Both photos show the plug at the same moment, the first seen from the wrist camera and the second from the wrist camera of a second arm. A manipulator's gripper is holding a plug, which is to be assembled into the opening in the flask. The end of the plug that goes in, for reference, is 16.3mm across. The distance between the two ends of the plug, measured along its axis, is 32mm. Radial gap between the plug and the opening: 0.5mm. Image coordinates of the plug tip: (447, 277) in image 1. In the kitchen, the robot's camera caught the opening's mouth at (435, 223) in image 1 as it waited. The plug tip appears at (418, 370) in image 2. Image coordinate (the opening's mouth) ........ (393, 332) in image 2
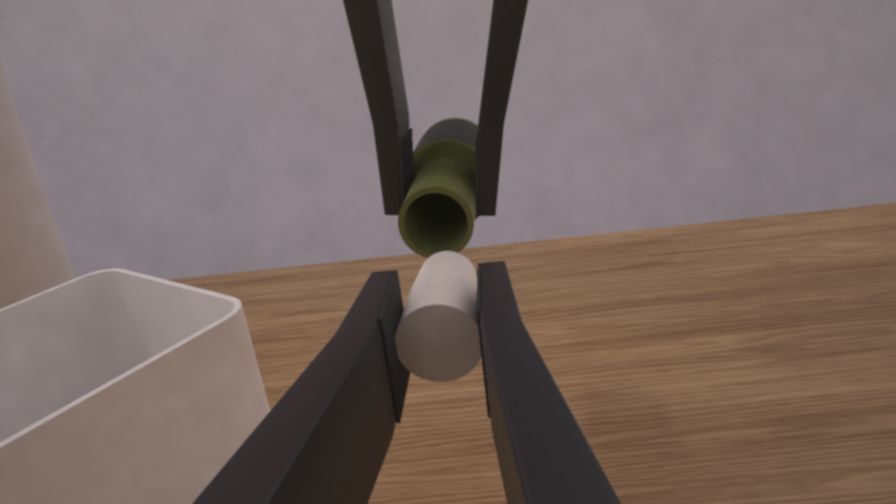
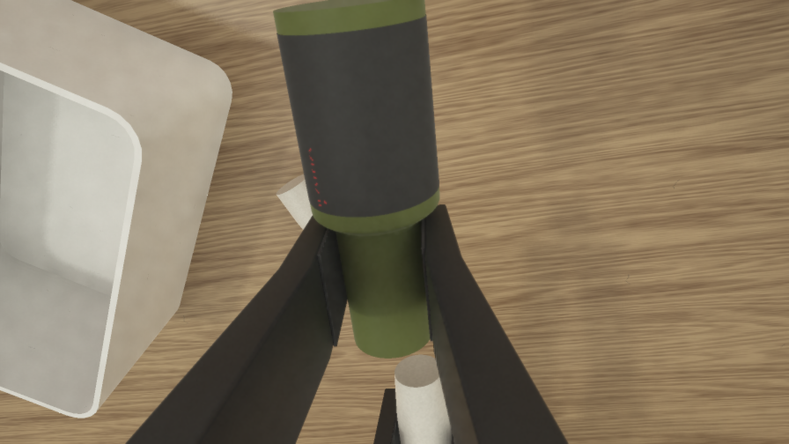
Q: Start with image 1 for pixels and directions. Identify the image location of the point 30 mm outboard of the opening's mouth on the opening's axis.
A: (422, 268)
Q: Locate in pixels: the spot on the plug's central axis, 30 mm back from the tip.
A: (439, 339)
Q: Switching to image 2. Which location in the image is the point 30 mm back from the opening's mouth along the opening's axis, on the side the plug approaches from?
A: (404, 417)
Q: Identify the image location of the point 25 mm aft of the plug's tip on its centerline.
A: (427, 433)
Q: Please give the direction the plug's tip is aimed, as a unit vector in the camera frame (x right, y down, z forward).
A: [-0.13, -0.89, -0.43]
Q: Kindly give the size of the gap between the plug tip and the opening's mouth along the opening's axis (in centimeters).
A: 1.92 cm
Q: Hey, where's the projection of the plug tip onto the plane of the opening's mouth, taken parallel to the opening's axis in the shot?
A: (411, 315)
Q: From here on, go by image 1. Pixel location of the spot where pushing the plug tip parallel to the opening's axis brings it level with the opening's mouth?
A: (453, 248)
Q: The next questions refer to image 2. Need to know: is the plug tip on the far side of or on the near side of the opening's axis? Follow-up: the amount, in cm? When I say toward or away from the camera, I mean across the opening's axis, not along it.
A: Far side, 0.64 cm
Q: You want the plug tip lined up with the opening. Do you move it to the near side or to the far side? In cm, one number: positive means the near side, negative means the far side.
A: 0.64
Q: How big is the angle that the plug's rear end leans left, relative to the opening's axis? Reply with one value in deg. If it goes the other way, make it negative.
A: -1
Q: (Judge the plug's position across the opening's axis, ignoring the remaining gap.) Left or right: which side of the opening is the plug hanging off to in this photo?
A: right
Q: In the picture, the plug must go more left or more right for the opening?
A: More left
